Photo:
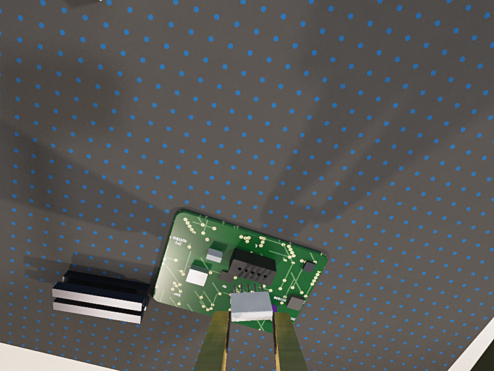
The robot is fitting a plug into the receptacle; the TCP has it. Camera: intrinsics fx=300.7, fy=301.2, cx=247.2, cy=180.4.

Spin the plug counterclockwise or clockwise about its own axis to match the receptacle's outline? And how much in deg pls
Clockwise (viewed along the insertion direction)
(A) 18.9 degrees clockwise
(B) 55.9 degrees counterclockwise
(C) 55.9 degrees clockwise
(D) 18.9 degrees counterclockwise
A

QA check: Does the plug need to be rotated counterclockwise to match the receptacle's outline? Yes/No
No

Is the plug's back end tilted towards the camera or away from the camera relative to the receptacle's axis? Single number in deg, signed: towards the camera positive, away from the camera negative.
6.8

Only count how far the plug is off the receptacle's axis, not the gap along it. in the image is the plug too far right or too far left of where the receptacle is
too far left

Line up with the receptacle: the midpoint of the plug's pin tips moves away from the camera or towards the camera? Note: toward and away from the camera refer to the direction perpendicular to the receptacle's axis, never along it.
towards

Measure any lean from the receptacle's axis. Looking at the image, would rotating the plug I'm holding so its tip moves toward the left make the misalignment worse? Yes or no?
Yes
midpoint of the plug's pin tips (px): [248, 284]
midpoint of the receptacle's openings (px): [252, 272]
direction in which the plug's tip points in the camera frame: [-0.08, -0.27, 0.96]
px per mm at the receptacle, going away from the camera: 1.6
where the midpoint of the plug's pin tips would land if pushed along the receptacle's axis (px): [248, 281]
